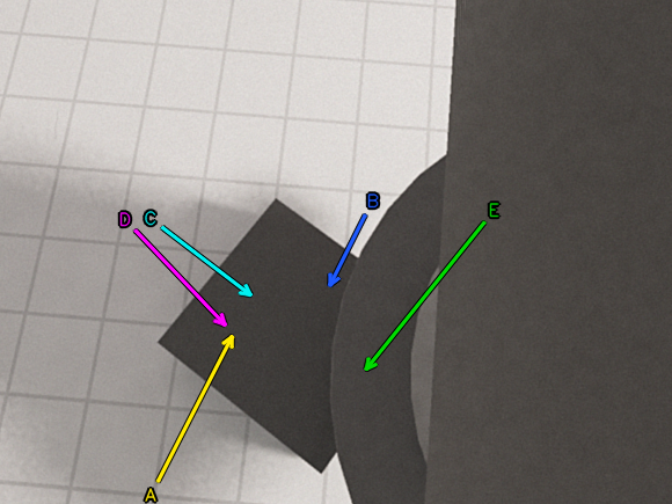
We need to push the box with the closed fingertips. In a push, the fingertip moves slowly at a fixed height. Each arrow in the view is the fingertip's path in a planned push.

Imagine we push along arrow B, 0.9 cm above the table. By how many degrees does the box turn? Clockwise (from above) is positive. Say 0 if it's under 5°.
0
